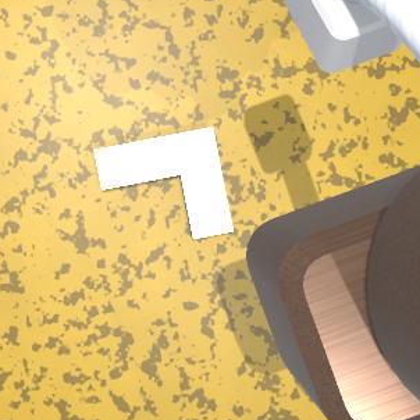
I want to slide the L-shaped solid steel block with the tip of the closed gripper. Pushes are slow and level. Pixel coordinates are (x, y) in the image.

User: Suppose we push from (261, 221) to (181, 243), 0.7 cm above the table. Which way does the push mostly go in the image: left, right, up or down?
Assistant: left

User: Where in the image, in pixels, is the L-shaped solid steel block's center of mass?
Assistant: (173, 173)

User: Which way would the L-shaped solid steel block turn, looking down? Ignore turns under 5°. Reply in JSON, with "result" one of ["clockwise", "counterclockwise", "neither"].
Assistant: {"result": "clockwise"}
